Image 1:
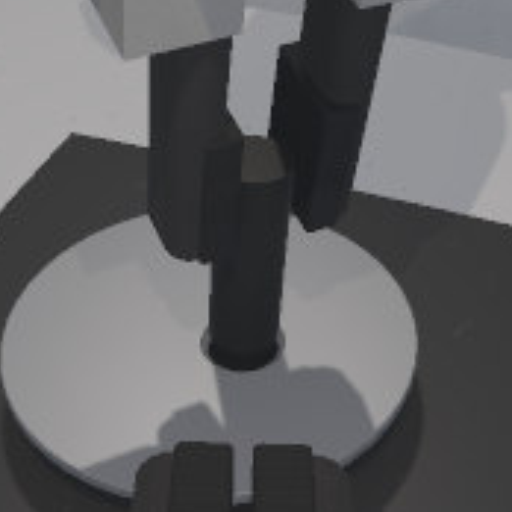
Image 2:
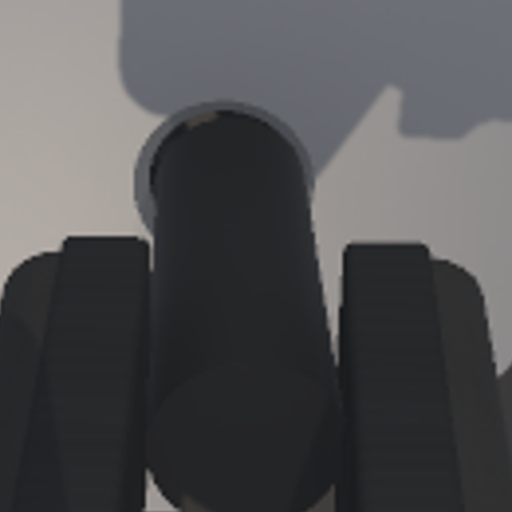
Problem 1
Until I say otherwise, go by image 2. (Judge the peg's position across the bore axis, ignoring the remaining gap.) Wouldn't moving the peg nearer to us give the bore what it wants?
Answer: No

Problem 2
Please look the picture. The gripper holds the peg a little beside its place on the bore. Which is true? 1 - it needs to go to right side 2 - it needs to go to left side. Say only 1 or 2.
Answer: 2

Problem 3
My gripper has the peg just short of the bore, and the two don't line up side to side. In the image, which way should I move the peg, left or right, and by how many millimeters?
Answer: Left, 0.8 mm

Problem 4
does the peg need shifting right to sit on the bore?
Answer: no

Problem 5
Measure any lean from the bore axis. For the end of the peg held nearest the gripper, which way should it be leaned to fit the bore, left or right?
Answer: left

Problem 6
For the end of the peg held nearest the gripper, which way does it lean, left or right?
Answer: right

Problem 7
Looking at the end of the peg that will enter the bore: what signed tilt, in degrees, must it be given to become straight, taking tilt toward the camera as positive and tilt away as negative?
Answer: -3°
